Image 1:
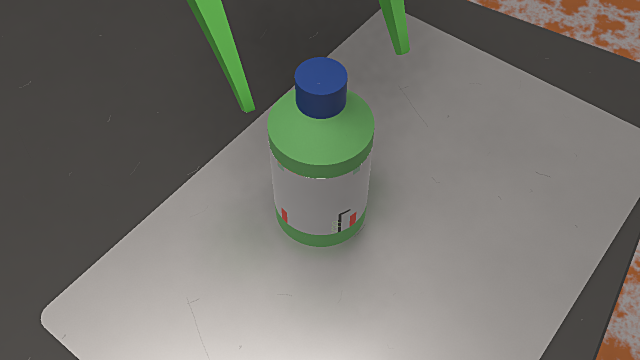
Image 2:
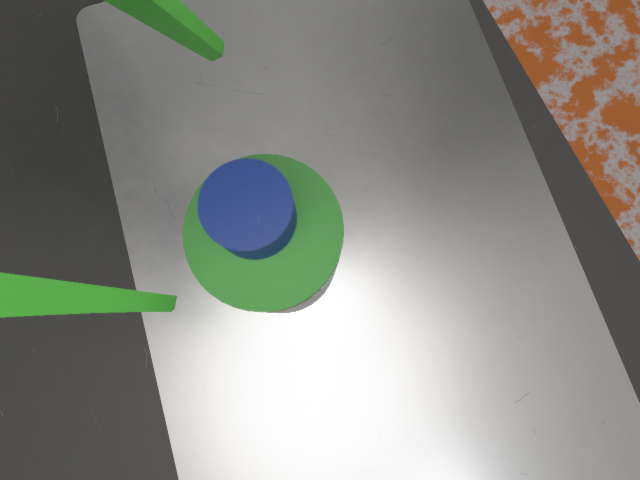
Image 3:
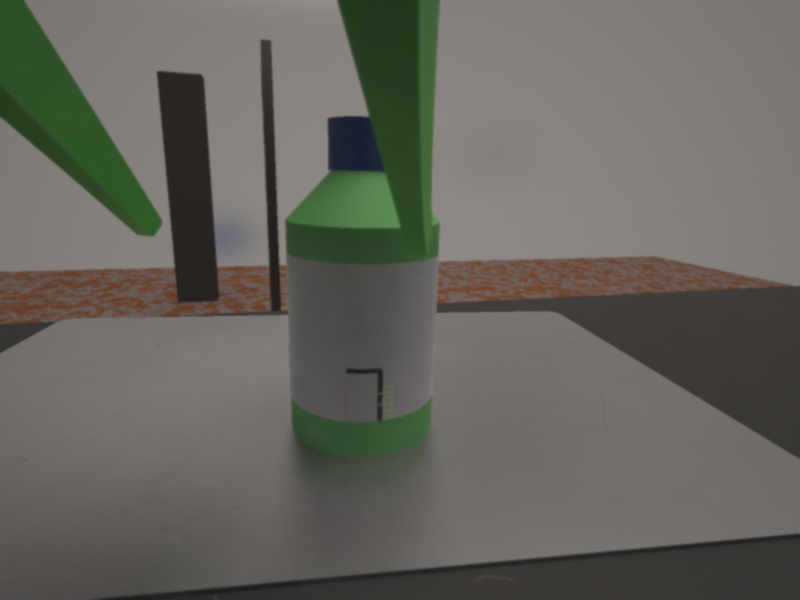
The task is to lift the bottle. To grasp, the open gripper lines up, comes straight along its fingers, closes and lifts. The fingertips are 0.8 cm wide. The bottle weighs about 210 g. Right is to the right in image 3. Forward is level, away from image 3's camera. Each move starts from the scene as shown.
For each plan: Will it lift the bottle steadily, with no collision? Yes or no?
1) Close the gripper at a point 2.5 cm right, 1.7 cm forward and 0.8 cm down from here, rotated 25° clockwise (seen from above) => Yes
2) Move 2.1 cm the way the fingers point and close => No
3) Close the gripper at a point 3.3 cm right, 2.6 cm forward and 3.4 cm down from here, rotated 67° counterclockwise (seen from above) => Yes
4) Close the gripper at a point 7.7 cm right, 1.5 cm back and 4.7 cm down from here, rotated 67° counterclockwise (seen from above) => No
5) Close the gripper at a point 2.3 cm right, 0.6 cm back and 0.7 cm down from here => No
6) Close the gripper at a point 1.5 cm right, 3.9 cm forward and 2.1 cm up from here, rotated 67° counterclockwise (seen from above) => Yes
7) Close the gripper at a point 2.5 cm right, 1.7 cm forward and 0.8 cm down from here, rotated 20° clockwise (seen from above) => Yes
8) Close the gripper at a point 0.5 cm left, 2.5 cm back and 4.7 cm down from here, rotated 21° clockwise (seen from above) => No
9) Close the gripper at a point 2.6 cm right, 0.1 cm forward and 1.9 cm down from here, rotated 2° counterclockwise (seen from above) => No
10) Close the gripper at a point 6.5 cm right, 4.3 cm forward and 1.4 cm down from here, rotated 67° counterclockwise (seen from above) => No
